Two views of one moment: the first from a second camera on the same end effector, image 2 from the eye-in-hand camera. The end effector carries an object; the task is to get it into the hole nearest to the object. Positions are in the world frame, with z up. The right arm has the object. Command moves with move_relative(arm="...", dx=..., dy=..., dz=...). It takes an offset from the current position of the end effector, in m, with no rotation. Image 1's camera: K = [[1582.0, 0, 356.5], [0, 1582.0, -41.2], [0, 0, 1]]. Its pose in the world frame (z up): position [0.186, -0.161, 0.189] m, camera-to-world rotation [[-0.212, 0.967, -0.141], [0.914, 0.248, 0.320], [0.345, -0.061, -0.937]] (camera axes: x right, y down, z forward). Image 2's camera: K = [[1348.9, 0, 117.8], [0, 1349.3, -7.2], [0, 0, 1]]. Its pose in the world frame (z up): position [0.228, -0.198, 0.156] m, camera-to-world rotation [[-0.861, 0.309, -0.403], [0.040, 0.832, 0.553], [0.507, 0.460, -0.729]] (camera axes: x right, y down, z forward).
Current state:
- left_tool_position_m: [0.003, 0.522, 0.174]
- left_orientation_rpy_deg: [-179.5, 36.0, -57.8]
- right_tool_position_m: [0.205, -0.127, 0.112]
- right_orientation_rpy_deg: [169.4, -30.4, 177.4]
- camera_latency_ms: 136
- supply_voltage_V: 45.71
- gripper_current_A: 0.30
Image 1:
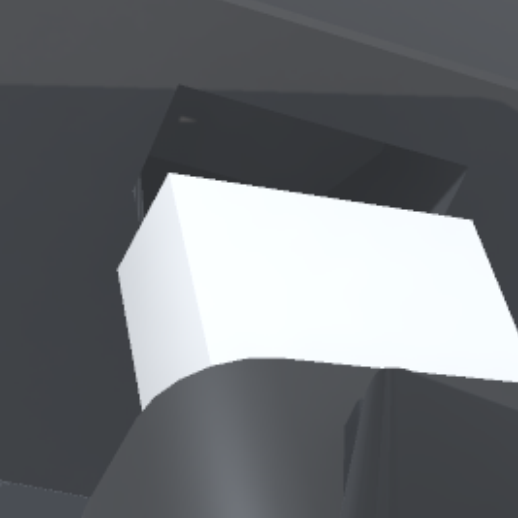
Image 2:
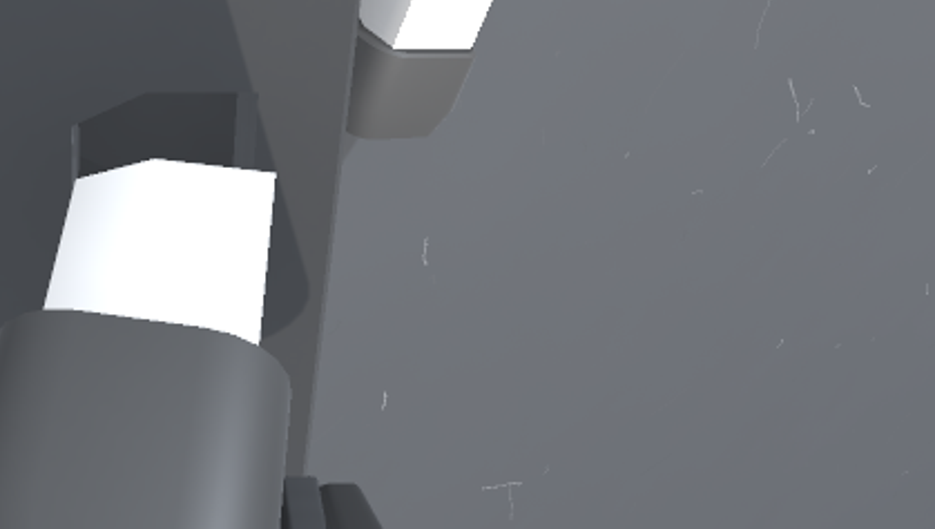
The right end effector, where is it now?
[0.205, -0.127, 0.112]
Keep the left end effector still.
move_relative(arm="left", dx=0.000, dy=0.000, dz=0.000)
